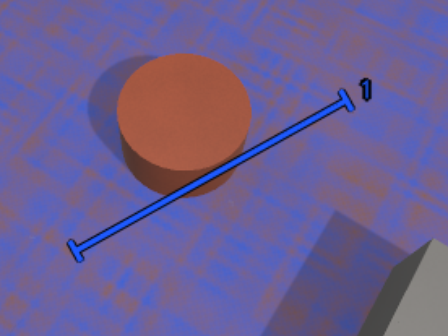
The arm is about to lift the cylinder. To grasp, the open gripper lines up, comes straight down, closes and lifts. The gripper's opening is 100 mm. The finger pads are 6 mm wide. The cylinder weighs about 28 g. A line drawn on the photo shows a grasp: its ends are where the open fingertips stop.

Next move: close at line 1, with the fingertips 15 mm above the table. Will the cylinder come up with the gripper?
No.
